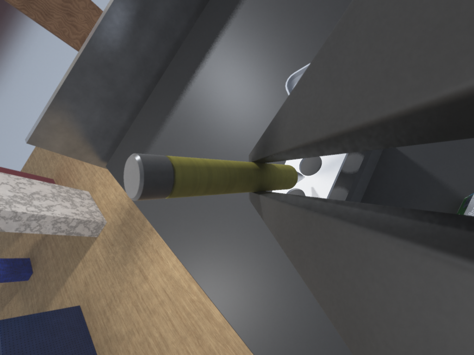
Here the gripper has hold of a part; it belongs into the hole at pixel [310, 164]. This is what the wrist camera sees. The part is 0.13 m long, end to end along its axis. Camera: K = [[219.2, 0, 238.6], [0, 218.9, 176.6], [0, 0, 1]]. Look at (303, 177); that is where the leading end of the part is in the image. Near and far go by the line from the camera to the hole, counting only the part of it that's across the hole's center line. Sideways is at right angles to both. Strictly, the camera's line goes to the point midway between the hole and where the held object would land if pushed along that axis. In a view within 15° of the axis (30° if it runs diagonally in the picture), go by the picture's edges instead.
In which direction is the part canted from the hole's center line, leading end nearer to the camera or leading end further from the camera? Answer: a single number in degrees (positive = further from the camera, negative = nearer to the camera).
13
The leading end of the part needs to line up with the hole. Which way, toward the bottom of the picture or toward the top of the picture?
Up
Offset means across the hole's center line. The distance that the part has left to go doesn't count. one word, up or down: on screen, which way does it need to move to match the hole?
up
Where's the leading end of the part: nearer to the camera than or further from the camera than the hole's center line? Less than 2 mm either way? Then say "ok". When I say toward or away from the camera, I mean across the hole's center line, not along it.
Nearer
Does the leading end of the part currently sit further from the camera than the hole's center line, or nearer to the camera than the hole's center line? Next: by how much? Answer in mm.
Nearer, 9.1 mm
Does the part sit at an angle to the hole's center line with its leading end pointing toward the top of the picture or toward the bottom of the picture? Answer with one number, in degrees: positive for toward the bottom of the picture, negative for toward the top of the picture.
-16
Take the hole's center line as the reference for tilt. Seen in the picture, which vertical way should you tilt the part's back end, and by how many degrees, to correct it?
Up, 16°
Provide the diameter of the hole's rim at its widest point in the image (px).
25 px
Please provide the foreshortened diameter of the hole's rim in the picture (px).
20 px
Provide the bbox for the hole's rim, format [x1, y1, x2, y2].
[299, 153, 321, 175]
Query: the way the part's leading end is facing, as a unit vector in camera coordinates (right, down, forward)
[0.69, 0.00, 0.72]
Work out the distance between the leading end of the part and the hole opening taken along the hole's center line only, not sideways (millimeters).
7.7 mm
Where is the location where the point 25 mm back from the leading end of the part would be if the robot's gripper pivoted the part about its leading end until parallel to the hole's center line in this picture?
(287, 164)
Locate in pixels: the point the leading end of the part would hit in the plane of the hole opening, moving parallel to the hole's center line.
(308, 180)
